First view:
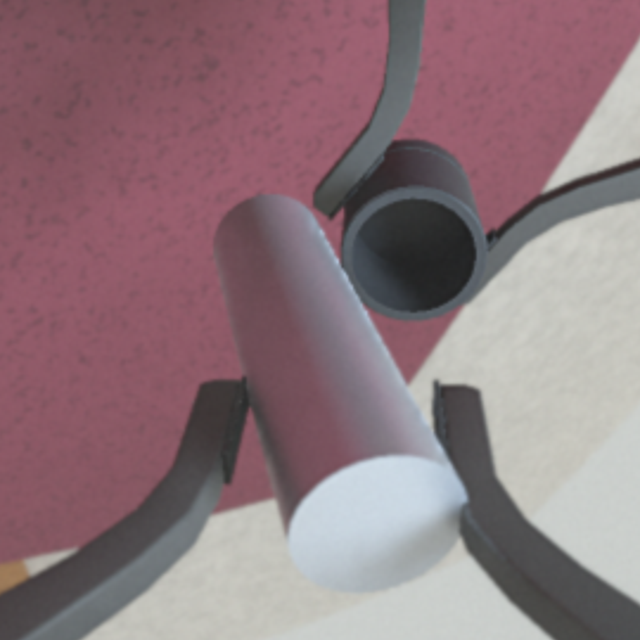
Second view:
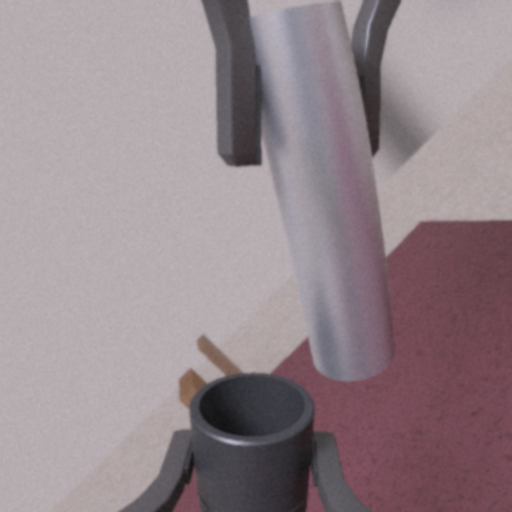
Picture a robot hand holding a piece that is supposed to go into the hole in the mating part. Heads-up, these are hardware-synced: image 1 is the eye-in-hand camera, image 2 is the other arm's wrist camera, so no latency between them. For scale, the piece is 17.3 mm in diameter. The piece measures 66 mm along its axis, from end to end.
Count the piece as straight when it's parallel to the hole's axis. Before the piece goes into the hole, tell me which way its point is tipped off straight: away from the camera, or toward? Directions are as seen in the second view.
Away
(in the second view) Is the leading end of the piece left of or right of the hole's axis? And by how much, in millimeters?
20.0 mm right
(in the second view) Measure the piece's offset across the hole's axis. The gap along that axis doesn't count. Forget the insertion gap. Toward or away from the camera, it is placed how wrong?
Too far away from the camera
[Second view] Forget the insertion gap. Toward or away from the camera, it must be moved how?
Toward the camera
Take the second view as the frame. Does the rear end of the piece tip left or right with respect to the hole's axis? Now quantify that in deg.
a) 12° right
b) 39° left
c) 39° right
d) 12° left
d
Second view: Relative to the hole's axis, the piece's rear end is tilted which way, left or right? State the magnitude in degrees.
12° left
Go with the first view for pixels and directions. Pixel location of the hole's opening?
x=414, y=257
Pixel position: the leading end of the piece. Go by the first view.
x=267, y=245
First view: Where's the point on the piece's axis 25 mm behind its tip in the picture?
x=296, y=321
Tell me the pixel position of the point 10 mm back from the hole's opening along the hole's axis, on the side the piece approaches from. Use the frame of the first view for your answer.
x=416, y=283
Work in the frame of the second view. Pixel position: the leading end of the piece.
x=354, y=353
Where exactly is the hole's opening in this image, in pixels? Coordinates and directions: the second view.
x=251, y=403
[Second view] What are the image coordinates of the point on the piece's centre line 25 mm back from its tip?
x=336, y=245
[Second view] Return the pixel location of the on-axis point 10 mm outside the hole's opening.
x=251, y=358
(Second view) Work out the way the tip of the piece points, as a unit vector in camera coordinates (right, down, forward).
[0.24, 0.84, 0.49]
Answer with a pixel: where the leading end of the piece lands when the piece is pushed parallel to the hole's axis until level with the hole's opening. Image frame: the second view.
x=352, y=374
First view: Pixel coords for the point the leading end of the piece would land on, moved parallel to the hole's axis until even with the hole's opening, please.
x=271, y=232
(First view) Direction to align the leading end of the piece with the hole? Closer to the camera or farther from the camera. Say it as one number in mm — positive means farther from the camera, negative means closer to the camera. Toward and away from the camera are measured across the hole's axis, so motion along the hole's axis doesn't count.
1.9
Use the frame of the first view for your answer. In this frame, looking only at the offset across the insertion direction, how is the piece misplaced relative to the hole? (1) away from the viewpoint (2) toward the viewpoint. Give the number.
2
